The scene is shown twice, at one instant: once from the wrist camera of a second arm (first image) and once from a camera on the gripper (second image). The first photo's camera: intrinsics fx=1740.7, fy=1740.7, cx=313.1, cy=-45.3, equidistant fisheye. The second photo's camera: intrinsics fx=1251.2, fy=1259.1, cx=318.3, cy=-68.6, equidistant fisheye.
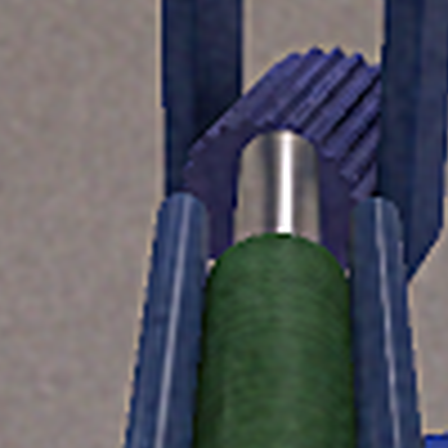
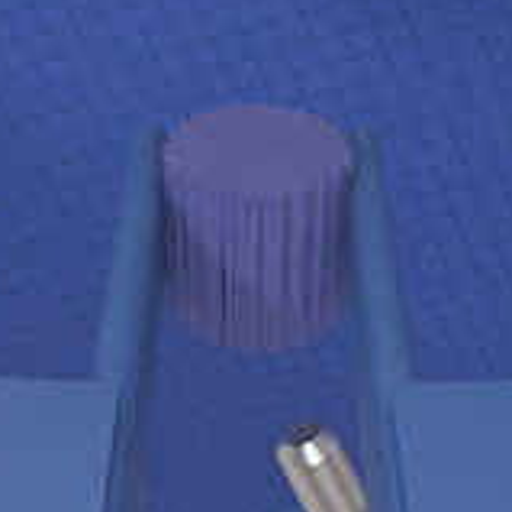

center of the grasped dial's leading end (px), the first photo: (269, 210)
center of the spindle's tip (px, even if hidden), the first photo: (279, 159)
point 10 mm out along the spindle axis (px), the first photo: (280, 119)
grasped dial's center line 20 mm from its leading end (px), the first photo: (327, 142)
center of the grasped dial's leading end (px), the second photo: (256, 297)
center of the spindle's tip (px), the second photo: (301, 433)
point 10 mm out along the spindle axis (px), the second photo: (274, 381)
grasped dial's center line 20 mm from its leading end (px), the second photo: (256, 172)
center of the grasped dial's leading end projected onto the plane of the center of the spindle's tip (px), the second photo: (291, 368)
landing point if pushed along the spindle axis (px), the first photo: (268, 268)

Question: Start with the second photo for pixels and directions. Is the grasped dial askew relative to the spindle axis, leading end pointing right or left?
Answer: left

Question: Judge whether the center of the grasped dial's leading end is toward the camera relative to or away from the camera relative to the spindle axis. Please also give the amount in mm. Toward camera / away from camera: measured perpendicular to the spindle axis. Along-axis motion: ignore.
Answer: away, 14.0 mm

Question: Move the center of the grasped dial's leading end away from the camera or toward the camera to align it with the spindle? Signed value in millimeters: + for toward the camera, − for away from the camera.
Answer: 14.0
